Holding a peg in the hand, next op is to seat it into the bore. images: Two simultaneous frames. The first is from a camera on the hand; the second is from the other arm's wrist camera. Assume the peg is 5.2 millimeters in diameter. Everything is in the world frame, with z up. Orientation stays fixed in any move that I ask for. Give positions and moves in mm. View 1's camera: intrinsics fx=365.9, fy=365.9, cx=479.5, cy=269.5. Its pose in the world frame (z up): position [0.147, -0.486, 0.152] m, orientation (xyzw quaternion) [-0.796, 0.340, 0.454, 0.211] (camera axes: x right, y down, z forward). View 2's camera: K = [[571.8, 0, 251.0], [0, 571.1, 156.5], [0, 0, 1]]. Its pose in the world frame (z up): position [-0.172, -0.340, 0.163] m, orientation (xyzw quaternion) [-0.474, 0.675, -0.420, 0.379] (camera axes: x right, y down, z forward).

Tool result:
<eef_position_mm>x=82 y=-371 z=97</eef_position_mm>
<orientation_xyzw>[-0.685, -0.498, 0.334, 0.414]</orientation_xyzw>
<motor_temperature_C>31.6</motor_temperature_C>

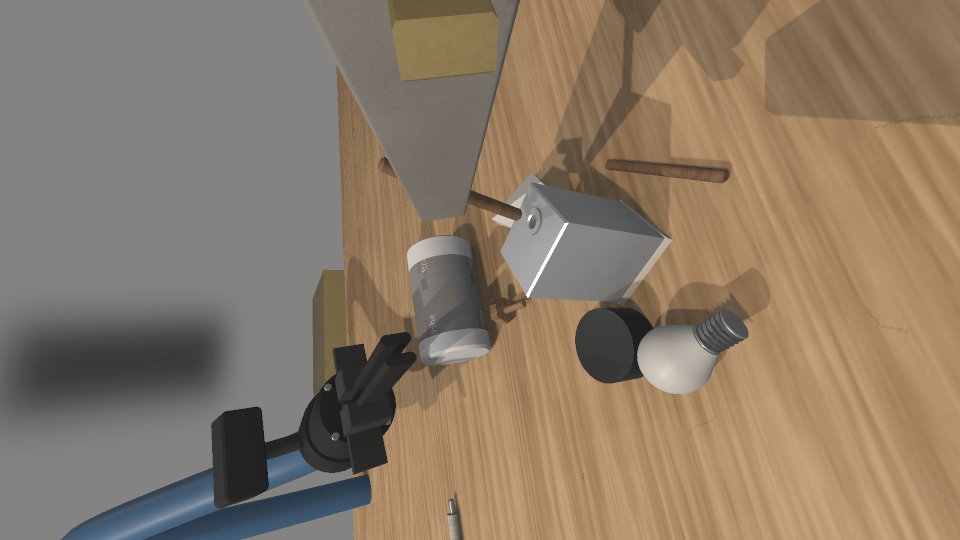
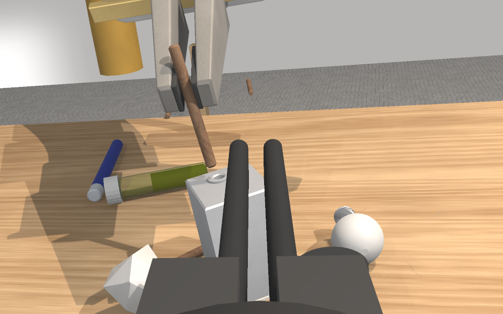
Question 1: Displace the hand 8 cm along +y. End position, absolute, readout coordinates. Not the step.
x=82 y=-291 z=97
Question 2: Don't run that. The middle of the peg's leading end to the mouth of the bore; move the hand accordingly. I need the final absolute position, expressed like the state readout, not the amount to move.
x=81 y=-373 z=92
